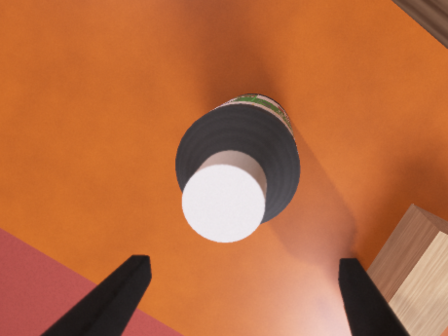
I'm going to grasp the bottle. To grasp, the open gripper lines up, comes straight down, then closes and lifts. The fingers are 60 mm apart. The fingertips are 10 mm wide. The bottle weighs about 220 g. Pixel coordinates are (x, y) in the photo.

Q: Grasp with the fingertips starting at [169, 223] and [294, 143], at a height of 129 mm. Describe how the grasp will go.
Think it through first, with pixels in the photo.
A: Way in: clear.
The fingers overlap it by 20 mm from their tips.
Width at the pads: 27 mm
Once gripped, the pads press on it head-on.
Weight: about 220 g
Center of mass: [245, 150], 1 mm horizontally from the middle of where it's gripped
The pads can hold that.
Answer: It's held firmly, and lifts cleanly.
